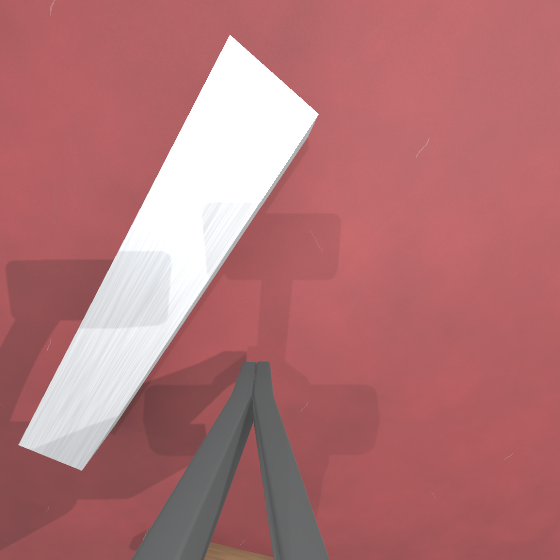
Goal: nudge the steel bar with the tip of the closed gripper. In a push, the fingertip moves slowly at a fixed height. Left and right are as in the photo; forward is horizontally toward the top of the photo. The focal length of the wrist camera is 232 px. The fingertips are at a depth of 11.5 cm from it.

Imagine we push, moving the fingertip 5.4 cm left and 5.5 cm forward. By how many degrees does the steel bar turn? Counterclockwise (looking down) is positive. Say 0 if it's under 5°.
22
